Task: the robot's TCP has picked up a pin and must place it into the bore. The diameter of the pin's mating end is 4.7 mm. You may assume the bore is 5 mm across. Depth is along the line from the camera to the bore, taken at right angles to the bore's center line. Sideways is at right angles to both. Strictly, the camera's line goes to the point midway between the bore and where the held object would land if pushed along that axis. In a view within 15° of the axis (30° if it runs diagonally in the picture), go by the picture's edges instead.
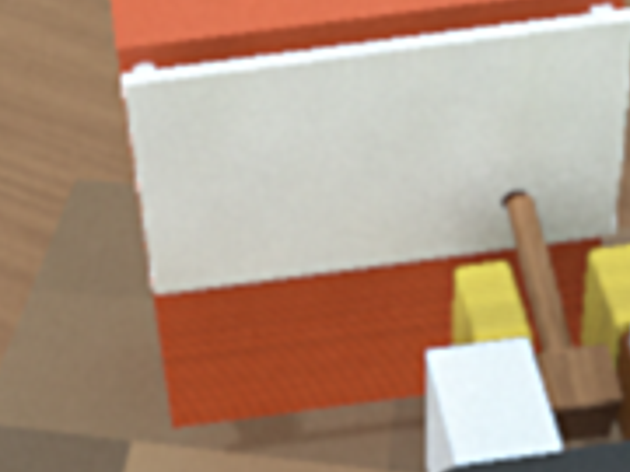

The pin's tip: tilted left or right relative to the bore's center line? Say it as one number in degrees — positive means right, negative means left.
+4

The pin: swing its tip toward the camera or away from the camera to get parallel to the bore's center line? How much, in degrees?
away, 14°

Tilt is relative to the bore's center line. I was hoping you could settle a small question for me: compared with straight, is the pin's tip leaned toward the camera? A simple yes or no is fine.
Yes

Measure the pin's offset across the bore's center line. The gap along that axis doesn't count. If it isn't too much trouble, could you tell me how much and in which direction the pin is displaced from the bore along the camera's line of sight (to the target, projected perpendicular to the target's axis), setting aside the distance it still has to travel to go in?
2.8 mm toward the camera

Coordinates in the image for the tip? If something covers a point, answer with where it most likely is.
[520, 203]

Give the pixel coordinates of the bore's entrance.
[515, 200]

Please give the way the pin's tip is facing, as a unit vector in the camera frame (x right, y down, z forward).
[-0.13, -0.85, 0.52]

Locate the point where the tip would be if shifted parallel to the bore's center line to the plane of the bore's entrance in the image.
[515, 188]

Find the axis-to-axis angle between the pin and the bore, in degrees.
14°
